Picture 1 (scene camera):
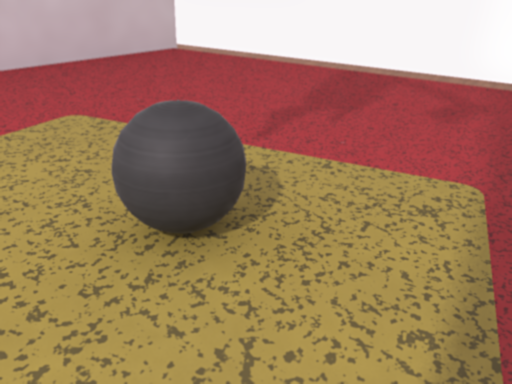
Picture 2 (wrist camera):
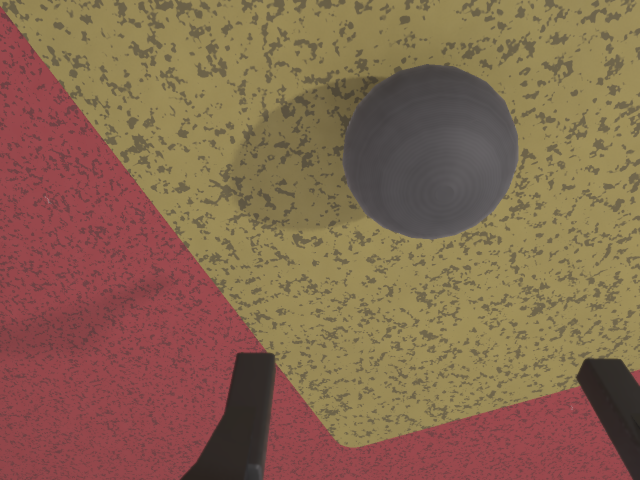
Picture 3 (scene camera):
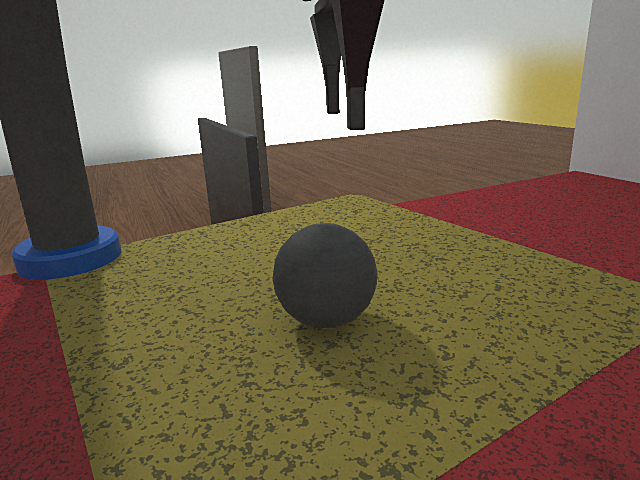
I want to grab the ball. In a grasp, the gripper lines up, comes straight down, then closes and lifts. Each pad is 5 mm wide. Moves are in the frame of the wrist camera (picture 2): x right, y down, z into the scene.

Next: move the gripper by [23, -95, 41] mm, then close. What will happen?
The fingers miss it, and close on air.

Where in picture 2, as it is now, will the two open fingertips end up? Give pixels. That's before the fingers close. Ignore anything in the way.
[356, 40] and [580, 43]

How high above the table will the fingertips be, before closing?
48 mm

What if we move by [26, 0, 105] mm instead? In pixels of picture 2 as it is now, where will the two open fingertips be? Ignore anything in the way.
[352, 304] and [511, 306]

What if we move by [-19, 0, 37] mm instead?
[228, 332] and [456, 336]
